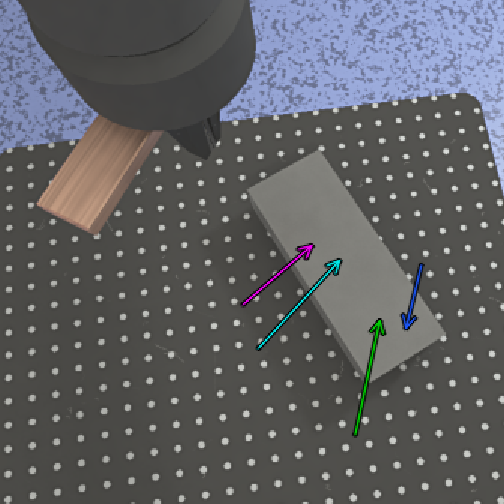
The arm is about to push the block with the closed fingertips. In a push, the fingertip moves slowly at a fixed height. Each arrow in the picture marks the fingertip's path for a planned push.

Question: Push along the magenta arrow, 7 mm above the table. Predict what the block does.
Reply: It slides, and turns clockwise by about 20° (seen from above).
